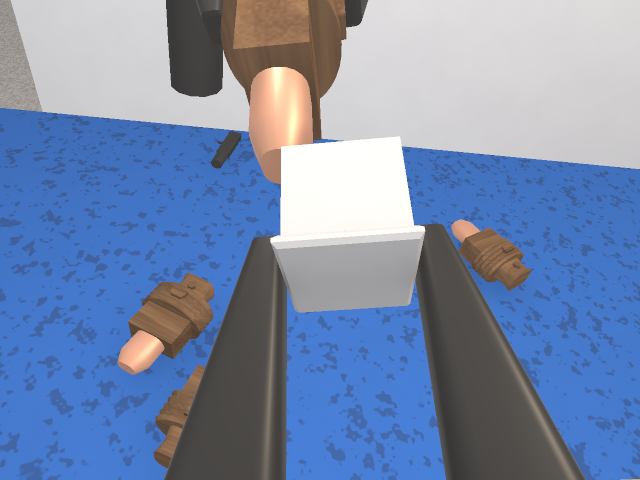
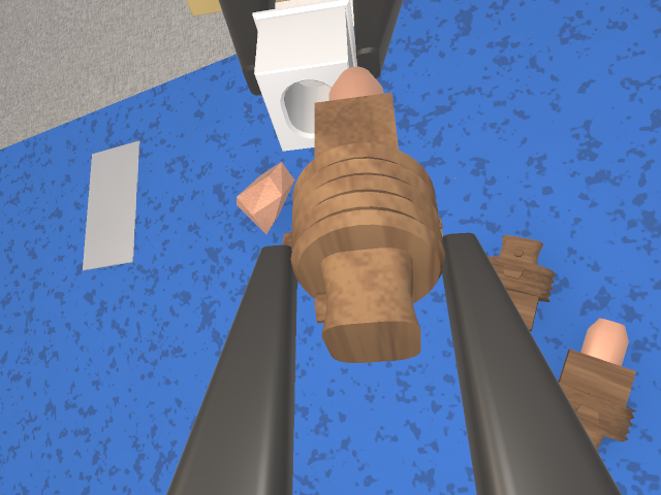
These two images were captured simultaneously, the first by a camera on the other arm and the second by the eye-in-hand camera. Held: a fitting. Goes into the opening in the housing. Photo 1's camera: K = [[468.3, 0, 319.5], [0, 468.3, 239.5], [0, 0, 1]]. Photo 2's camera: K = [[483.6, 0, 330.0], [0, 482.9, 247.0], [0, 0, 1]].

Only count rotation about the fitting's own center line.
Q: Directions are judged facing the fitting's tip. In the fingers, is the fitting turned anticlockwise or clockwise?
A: Clockwise
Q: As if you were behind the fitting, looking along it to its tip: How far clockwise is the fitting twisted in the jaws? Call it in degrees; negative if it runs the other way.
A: -3
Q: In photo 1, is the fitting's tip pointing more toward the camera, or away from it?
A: Toward
